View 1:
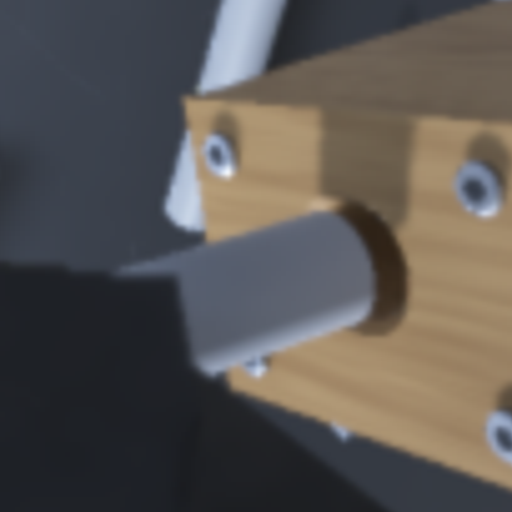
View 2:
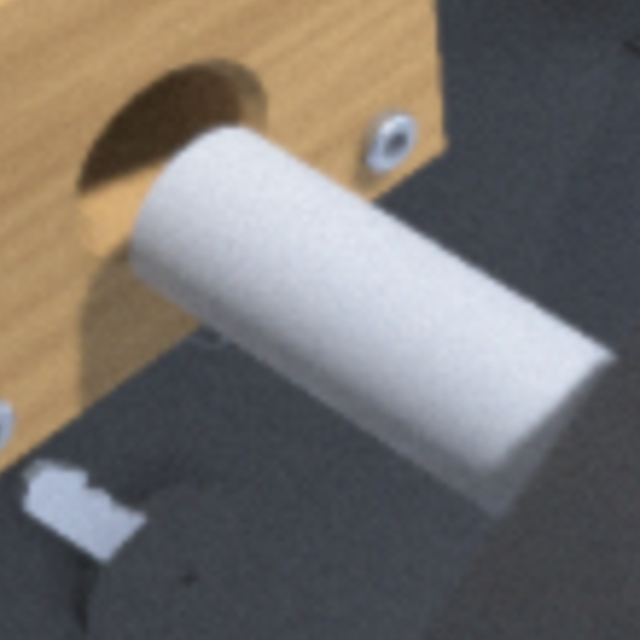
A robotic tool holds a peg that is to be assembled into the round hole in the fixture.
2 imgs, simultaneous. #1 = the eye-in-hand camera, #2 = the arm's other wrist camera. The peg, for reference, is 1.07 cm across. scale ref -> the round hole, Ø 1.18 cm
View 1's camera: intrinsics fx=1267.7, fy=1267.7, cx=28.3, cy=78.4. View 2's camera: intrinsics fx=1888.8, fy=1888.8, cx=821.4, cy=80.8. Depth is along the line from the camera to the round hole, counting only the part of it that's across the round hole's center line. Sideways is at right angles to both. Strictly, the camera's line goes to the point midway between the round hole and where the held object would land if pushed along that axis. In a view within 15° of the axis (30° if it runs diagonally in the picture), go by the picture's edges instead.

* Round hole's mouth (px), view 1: (351,265)
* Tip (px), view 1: (333,266)
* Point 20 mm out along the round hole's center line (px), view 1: (191,336)
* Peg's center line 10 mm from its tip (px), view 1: (247,295)
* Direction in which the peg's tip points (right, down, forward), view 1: [0.88, -0.19, 0.43]
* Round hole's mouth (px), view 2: (174,161)
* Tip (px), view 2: (199,206)
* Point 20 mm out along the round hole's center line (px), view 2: (406,340)
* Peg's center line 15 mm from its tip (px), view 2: (393,330)
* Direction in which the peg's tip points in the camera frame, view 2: [-0.84, -0.45, 0.30]
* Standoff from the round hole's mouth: 3.1 mm
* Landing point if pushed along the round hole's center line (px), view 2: (165,180)
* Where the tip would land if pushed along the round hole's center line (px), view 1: (357,256)
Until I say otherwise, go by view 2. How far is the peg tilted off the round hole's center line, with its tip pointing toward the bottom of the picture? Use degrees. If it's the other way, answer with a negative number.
4
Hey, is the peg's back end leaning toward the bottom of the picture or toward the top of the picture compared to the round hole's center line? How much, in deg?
4 degrees up
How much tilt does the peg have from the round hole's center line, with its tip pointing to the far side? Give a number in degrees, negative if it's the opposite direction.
-4
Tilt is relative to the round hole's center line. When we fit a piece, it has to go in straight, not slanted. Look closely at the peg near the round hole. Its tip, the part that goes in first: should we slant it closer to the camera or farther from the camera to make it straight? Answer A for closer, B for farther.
B
